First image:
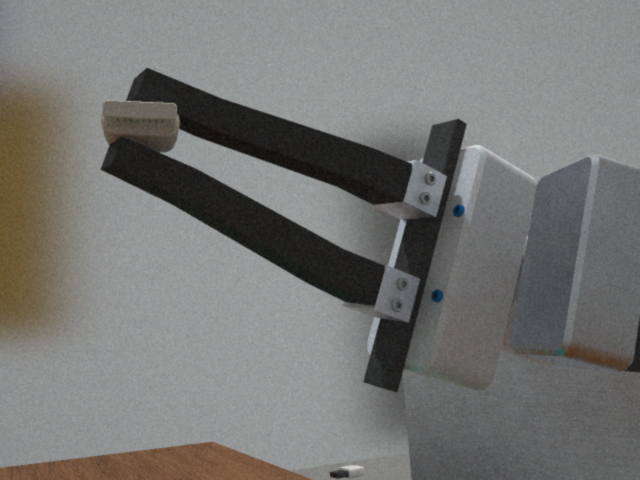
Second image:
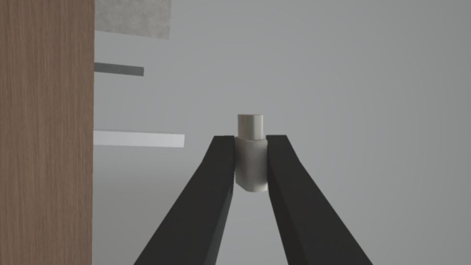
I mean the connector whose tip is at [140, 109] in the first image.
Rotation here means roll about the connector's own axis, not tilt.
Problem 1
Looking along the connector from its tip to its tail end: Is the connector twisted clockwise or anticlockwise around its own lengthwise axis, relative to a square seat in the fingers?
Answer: anticlockwise
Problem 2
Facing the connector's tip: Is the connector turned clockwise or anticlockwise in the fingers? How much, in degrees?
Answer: anticlockwise, 19.2°
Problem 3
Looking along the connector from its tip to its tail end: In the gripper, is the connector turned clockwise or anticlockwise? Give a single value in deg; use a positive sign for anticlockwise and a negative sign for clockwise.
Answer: 19.2
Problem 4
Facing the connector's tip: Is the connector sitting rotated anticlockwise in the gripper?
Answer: yes
